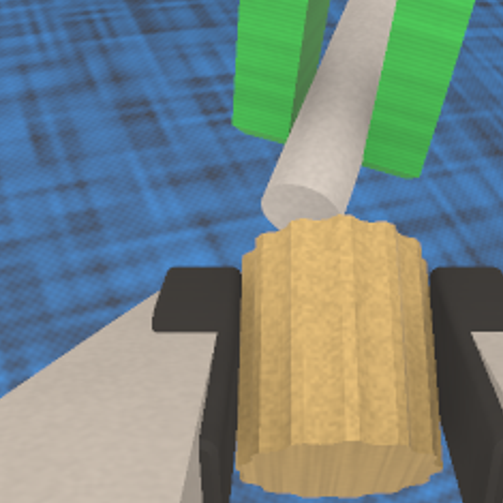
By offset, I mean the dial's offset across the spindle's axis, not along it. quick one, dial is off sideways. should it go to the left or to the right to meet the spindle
to the left
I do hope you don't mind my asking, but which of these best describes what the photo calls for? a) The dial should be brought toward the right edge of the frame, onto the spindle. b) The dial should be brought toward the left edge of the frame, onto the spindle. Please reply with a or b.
b
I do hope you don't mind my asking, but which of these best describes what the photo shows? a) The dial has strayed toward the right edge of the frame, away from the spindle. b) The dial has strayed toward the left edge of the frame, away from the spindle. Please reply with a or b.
a
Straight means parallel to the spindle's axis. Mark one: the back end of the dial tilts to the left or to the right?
right
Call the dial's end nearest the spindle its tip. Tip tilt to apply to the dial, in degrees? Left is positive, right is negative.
-18°
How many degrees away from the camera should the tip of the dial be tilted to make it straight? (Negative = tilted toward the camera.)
2°
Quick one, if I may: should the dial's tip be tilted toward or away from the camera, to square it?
Away
